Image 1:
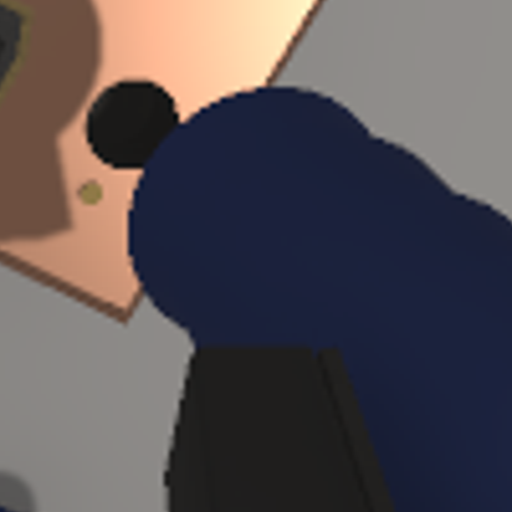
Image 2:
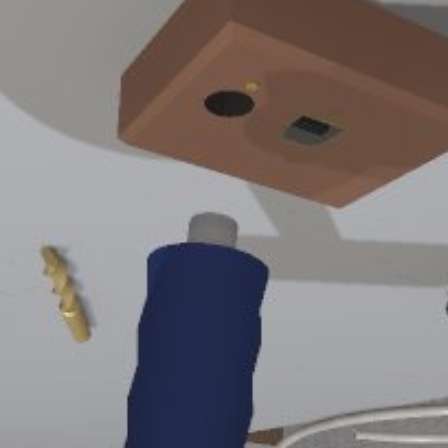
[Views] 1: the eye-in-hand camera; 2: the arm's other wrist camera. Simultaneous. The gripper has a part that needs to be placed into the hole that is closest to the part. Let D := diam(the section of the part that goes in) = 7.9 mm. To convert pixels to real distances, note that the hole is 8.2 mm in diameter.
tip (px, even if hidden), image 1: x=218, y=181
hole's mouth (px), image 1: x=131, y=124
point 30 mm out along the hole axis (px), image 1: x=239, y=234
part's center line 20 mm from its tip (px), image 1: x=327, y=278
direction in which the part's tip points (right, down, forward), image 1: [-0.14, -0.38, 0.92]
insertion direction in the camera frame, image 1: [-0.07, -0.35, 0.94]
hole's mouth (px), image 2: x=229, y=104
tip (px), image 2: x=214, y=222
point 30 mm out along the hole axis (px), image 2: x=220, y=280
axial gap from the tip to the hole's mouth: 20 mm
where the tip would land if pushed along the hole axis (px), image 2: x=220, y=106
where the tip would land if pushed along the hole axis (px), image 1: x=149, y=114

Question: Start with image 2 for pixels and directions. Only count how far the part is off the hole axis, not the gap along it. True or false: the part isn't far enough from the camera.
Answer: False

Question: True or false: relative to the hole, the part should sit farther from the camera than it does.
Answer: False

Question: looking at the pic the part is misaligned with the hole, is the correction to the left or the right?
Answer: to the right

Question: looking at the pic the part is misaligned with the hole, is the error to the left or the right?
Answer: to the left

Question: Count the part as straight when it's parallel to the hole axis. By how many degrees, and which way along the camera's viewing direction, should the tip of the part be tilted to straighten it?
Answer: 2° toward the camera

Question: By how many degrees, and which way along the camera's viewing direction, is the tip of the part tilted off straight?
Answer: 2° away from the camera

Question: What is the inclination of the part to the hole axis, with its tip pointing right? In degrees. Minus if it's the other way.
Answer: +4

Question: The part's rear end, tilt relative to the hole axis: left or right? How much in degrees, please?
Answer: 4° left

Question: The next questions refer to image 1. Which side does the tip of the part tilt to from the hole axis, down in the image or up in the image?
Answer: up

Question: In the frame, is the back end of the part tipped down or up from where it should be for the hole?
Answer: down

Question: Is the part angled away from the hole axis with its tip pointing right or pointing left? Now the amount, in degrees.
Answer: 4° left

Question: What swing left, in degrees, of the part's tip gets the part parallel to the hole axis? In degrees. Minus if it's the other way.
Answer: -4
